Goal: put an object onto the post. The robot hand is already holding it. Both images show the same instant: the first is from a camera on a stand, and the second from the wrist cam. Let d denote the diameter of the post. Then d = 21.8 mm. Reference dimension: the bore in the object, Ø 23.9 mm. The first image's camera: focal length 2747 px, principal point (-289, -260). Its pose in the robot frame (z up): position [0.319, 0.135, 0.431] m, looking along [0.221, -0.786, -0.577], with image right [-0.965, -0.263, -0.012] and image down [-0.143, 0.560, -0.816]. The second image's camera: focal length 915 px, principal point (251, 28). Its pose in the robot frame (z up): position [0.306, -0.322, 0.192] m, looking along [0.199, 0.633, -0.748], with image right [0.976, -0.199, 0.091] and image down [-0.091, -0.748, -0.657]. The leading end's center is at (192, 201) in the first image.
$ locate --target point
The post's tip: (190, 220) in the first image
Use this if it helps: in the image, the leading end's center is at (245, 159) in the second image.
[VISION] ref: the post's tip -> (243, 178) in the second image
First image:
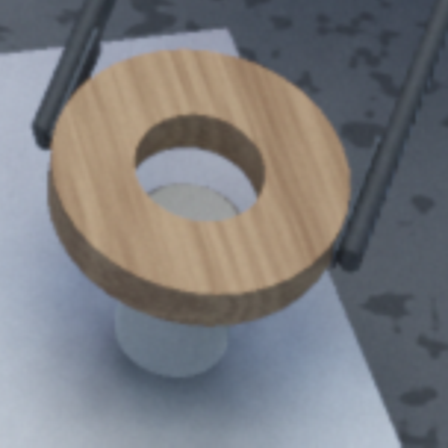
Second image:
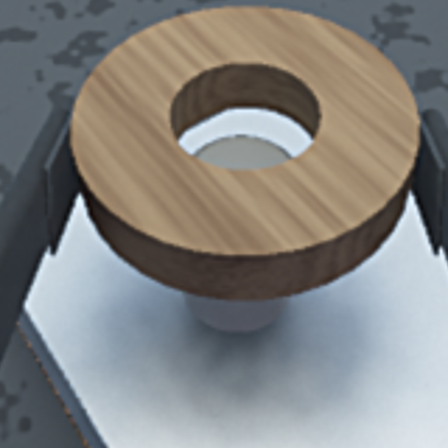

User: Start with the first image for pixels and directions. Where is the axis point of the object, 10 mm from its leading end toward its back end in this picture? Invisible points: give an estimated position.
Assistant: (199, 169)
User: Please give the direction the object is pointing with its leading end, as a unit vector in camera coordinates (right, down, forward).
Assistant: [0.00, 0.70, 0.72]
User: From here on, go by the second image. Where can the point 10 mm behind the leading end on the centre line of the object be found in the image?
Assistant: (245, 116)
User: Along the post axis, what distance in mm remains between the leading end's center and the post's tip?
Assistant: 5 mm
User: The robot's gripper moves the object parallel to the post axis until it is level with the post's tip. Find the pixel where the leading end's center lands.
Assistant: (244, 178)
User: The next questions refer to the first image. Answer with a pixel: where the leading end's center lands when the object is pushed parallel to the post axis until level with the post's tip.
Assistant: (189, 219)
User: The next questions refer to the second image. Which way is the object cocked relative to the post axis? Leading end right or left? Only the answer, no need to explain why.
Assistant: Right
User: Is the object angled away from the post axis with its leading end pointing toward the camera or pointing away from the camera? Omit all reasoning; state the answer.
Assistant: Toward
